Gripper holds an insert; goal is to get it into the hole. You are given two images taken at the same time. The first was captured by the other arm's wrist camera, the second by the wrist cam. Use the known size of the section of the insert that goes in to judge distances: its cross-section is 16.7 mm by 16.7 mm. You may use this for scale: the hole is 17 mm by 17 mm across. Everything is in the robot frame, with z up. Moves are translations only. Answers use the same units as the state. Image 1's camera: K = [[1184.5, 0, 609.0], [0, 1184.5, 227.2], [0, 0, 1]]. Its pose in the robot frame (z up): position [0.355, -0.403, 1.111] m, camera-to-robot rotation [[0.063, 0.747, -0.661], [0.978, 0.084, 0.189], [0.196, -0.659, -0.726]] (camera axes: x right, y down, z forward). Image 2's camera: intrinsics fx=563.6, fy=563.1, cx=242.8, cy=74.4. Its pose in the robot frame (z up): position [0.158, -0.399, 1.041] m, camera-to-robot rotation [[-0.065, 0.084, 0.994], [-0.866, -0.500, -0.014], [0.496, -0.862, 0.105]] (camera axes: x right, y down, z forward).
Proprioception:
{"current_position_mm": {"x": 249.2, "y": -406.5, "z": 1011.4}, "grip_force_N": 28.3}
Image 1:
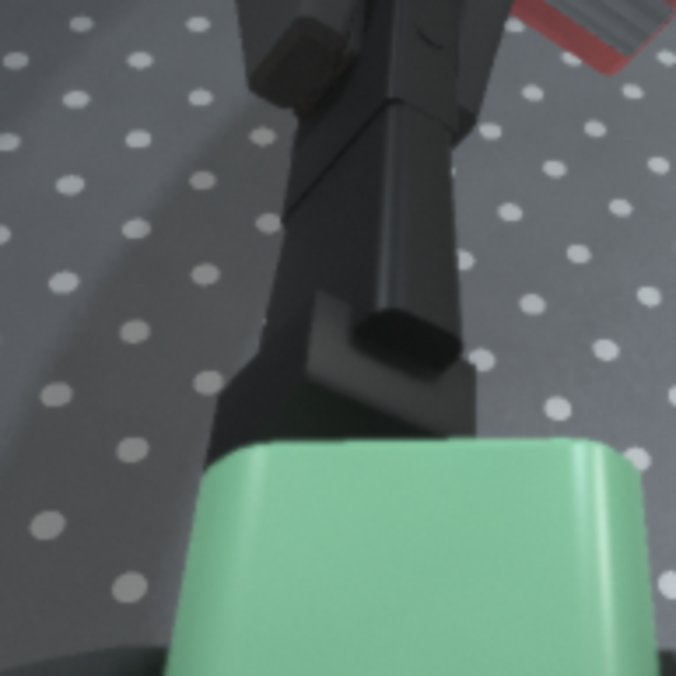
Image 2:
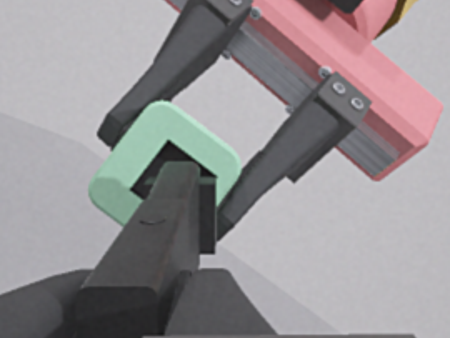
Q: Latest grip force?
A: 28.3 N
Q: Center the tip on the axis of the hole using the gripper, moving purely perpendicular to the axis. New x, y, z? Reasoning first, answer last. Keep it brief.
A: Now at {"x": 249.2, "y": -406.5, "z": 1011.4}
Move by {"x": 0.0, "y": 5.3, "z": 3.4}
x: 249.2 + 0.0 = 249.2
y: -406.5 + 5.3 = -401.2
z: 1011.4 + 3.4 = 1014.8
Answer: {"x": 249.2, "y": -401.2, "z": 1014.8}
